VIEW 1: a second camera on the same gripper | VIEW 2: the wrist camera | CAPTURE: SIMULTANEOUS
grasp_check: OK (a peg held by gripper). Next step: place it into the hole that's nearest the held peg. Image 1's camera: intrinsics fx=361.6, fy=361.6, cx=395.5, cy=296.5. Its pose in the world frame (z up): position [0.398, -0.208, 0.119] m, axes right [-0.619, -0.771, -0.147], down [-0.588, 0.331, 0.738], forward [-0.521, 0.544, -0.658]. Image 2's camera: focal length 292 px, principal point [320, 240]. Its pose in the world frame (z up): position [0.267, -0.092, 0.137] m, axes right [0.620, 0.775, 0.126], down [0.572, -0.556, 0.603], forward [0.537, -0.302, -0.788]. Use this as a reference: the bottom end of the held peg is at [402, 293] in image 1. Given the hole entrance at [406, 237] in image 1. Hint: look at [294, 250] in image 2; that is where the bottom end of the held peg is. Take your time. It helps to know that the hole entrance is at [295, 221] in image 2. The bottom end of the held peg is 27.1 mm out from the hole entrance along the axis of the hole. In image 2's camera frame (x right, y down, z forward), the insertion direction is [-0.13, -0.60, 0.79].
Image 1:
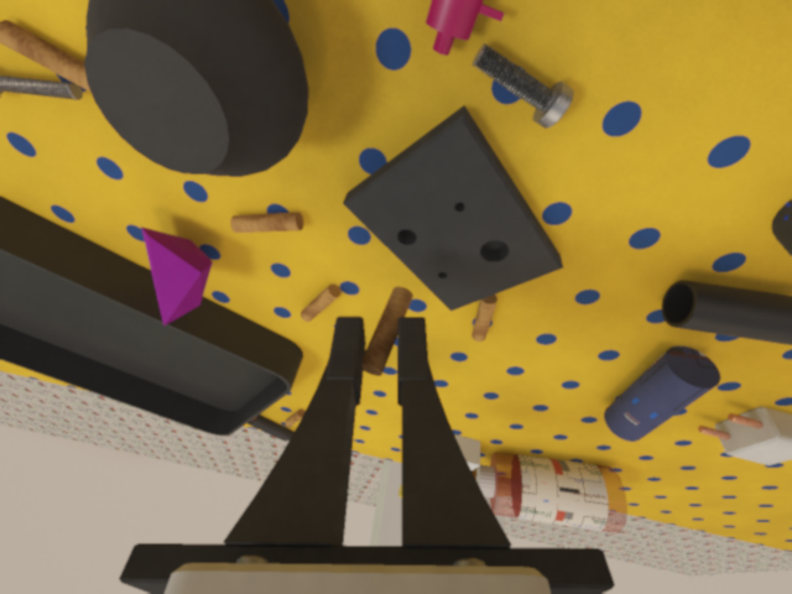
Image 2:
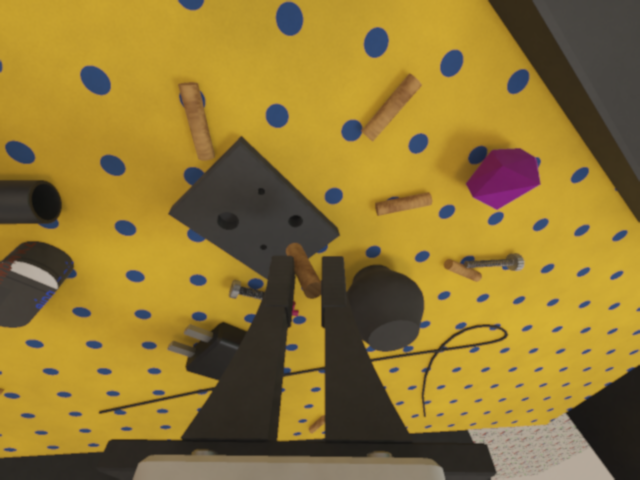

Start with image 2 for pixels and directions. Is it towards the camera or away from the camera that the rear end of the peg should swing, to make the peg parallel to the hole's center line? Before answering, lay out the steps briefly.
Tip at [294, 250]
20 mm back along its center line: [306, 275]
If it were straight, that would be at [297, 282]
The difference has a component of 4.8 px towards the camera
At about 1.82 px/mm, that's 4.8 / 1.82 = 2.6 mm
Its rear end leans asin(2.6 / 20) = 7° that way, so its tip points away from the camera
Final answer: Away
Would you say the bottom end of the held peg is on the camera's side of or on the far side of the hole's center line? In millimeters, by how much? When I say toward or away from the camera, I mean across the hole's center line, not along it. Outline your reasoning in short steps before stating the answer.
Image 2: tip at [294, 250], hole at [295, 221]
Image 1: tip at [402, 293], hole at [406, 237]
Let g be the gap along the axis, d the offset away from image 2's camera, and s the offset to the right in image 2
s ≈ -2.1 mm
In image 2 it looks 12.8 mm out along the axis: 0.55 g + 0.83 d + 0.01 s = 12.8
In image 1 it looks 18.9 mm out along the axis: 0.63 g - 0.76 d + 0.13 s = 18.9
Solving: g = 27.3 mm, d = -2.6 mm
Final answer: Camera's side, 2.6 mm
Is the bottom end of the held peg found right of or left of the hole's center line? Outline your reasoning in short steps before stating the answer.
Tip at [294, 250], hole at [295, 221]
Gap along the axis ≈ 27.1 mm
Pushed straight in, it lands at [291, 217]
Its miss has a component of 4.0 px left
Scale that way ≈ 1.92 px/mm
Offset = 4.0 / 1.92 = 2.1 mm
Final answer: Left
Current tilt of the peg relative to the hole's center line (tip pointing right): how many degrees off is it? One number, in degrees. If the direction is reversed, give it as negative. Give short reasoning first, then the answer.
Tip at [294, 250]
20 mm back along its center line: [306, 275]
If it were straight, that would be at [297, 282]
The difference has a component of 10.3 px right
At about 2.56 px/mm, that's 10.3 / 2.56 = 4.0 mm
Its rear end leans asin(4.0 / 20) = 12° that way, so its tip points left
Final answer: -12
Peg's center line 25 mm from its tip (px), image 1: [376, 356]
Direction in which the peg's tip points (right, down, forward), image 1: [0.34, -0.79, 0.52]
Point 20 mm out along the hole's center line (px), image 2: [298, 244]
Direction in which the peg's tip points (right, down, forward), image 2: [-0.32, -0.46, 0.83]
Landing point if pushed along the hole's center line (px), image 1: [412, 243]
